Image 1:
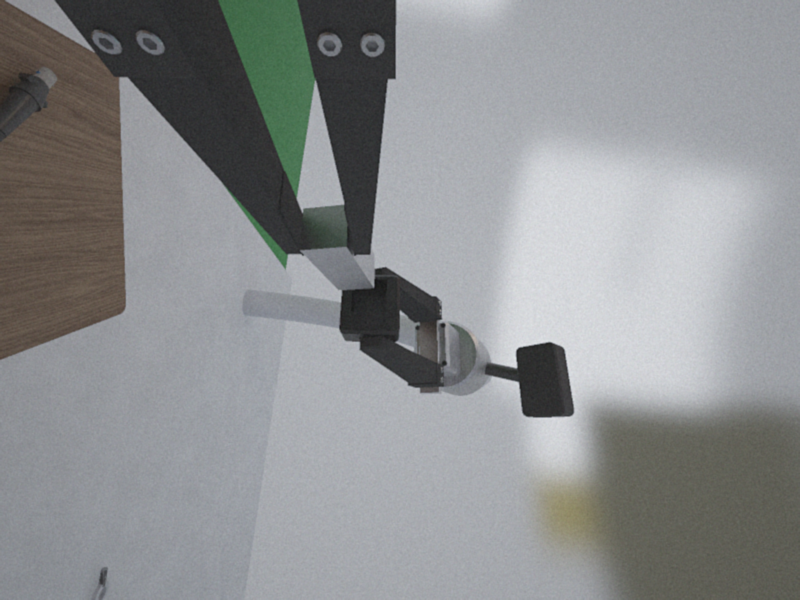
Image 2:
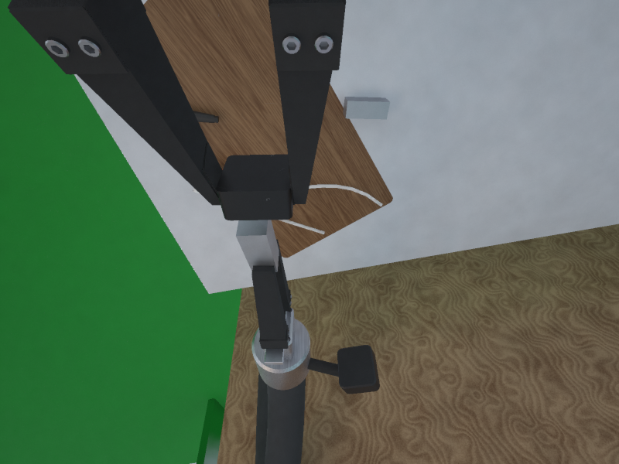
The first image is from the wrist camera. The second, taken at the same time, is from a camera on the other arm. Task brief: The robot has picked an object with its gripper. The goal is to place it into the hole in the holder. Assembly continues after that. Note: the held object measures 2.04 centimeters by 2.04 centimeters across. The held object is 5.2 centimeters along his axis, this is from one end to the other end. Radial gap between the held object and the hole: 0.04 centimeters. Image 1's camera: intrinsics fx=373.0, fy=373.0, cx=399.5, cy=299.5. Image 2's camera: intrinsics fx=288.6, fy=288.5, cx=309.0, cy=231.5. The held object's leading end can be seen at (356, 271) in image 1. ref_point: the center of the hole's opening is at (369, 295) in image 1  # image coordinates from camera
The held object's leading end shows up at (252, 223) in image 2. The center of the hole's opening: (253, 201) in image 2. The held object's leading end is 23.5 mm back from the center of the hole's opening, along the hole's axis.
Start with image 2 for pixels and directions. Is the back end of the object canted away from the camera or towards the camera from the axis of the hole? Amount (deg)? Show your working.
Leading end at (252, 223)
50 mm back along its center line: (265, 260)
If it were straight, that would be at (262, 269)
The difference has a component of 7.3 px away from the camera
At about 0.95 px/mm, that's 7.3 / 0.95 = 7.7 mm
Its back end leans asin(7.7 / 50) = 9° that way, so its leading end points towards the camera
Final answer: Away, 9°
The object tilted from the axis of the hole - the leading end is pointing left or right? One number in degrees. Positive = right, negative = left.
-5
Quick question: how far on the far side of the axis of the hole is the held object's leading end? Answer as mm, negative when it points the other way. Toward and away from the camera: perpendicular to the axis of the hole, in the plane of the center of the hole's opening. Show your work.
Image 2: leading end at (252, 223), hole at (253, 201)
Image 1: leading end at (356, 271), hole at (369, 295)
Let g be the gap along the axis, d the offset away from image 2's camera, and s the offset to the right in image 2
s ≈ -3.2 mm
In image 2 it looks 14.5 mm out along the axis: 0.79 g - 0.61 d - 0.01 s = 14.5
In image 1 it looks -4.8 mm across the axis (right is positive): -0.9 d - 0.44 s = -4.8
Solving: g = 23.6 mm, d = 6.9 mm
Final answer: 6.9
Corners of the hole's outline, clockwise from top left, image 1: (352, 278), (387, 279), (386, 311), (351, 311)
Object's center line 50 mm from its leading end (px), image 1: (325, 229)
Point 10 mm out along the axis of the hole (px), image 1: (368, 289)
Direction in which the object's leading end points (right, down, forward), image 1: [0.16, 0.30, 0.94]
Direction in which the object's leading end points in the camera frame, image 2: [-0.05, -0.58, -0.81]
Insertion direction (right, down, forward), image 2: [-0.01, -0.71, -0.70]
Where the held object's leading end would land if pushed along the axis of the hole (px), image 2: (247, 195)
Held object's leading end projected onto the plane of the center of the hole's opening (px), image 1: (360, 287)
